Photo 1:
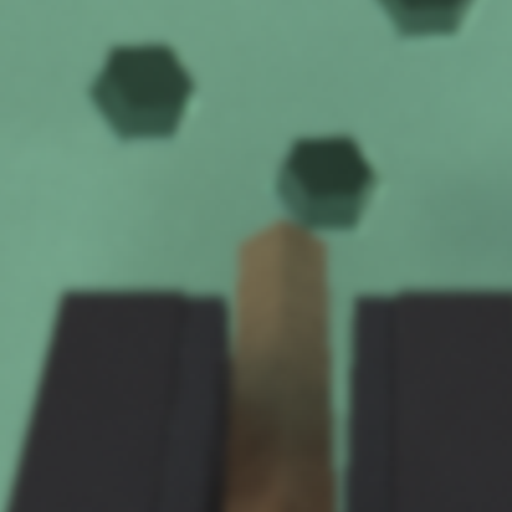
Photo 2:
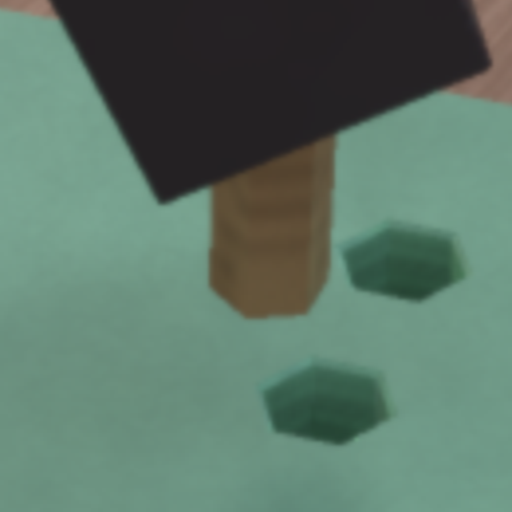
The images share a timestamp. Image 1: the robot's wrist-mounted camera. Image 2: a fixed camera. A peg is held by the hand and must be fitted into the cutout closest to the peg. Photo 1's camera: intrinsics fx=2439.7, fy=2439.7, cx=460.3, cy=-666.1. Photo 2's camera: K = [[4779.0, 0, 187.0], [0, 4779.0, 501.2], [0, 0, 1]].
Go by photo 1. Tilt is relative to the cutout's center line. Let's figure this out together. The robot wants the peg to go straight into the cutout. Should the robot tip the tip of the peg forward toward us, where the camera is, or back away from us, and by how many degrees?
Forward toward us, 2 degrees.
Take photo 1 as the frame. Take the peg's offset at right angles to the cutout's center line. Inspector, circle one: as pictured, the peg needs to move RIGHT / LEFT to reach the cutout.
Right
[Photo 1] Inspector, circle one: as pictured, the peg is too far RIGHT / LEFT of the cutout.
Left
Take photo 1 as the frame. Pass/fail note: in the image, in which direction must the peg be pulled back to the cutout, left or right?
Right
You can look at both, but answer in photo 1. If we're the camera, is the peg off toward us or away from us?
away from us
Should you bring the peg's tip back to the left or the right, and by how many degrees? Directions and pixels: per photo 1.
The right, 4°
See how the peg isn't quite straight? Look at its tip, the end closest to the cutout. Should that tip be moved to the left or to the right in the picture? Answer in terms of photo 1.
Right
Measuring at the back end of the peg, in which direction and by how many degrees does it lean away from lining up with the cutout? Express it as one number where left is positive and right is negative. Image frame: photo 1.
-4°
